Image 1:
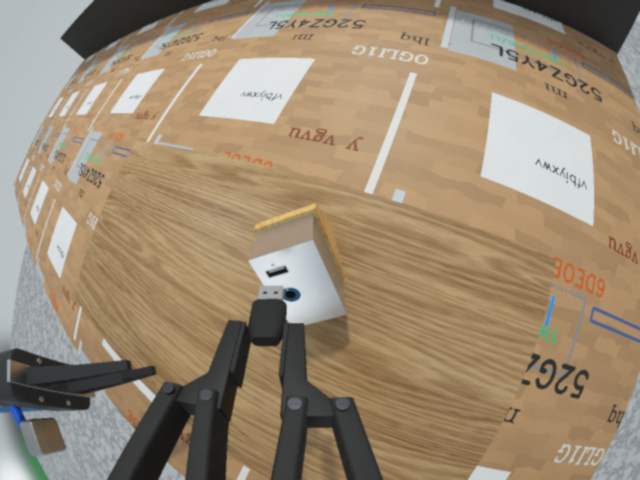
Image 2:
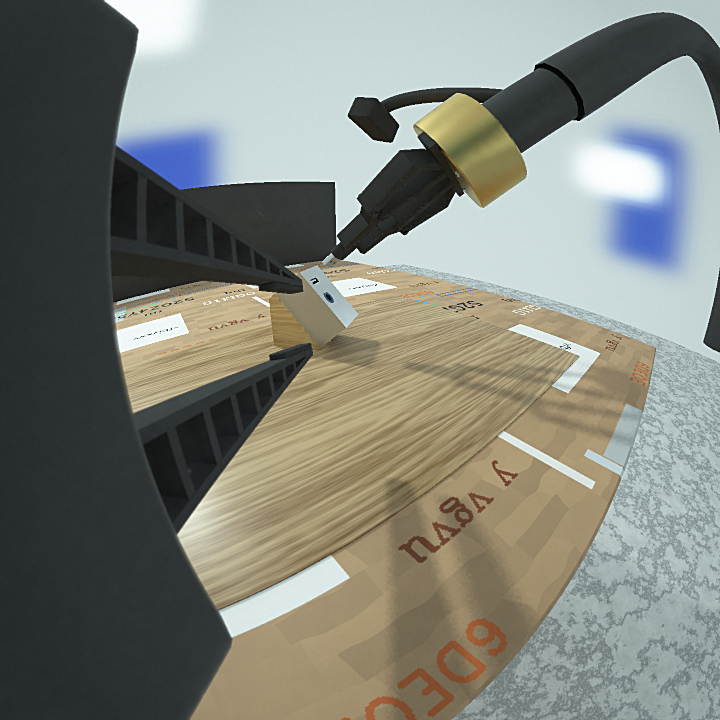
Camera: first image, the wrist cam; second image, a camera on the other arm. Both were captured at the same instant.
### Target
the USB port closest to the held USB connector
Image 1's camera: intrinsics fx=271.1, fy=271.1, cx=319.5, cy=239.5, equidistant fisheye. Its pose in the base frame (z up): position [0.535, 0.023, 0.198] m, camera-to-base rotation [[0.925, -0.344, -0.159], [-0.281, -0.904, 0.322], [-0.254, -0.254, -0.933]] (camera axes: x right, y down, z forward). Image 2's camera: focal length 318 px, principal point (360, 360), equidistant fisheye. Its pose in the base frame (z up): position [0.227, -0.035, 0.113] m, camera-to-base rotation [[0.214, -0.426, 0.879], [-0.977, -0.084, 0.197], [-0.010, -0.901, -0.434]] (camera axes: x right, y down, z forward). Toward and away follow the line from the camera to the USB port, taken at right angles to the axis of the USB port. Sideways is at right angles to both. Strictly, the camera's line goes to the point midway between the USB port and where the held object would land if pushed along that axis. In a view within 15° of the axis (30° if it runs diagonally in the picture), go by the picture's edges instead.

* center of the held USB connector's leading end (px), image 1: (271, 288)
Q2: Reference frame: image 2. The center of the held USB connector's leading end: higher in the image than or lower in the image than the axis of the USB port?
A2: higher
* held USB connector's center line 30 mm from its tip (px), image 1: (266, 335)
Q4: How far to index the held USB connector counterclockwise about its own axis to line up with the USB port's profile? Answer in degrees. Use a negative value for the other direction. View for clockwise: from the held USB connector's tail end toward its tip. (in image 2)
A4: +20
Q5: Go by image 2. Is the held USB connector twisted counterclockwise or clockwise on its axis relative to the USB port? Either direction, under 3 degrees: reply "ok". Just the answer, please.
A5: clockwise
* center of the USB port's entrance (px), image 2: (314, 280)
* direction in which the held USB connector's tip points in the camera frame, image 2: [-0.73, 0.52, 0.43]
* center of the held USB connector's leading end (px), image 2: (326, 264)
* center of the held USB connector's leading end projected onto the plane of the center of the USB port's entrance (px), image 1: (276, 266)
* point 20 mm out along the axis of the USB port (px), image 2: (330, 266)
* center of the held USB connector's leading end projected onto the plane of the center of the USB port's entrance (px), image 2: (312, 277)
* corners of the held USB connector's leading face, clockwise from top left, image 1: (259, 285), (283, 285), (284, 291), (260, 291)
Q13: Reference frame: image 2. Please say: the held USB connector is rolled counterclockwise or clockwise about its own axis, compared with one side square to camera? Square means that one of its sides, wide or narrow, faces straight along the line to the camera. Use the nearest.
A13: clockwise
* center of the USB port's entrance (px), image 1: (277, 271)
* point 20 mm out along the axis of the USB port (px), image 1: (272, 296)
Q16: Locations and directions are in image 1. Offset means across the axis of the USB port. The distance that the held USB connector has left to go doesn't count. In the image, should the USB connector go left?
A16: No
